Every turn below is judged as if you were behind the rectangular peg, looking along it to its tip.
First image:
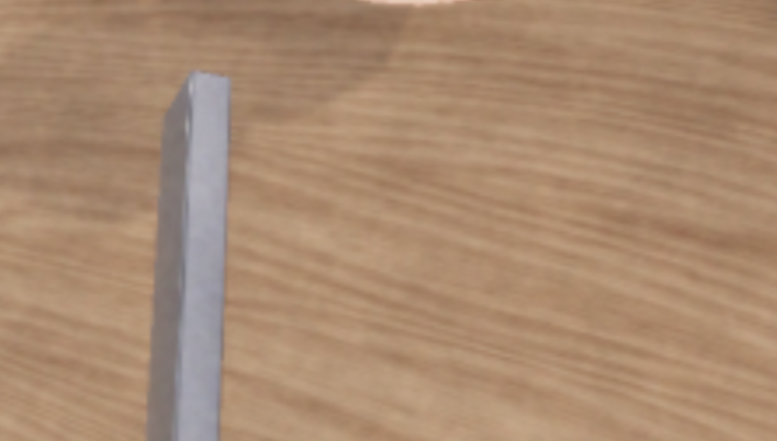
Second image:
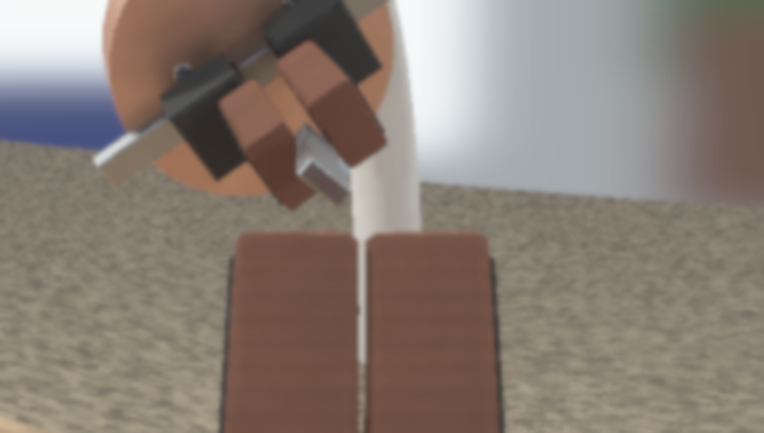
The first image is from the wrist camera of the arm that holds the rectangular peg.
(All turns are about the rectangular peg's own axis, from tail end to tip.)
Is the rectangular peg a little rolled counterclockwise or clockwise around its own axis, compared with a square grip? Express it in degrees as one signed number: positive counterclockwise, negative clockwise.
-15.9
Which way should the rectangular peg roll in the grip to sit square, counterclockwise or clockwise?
Counterclockwise
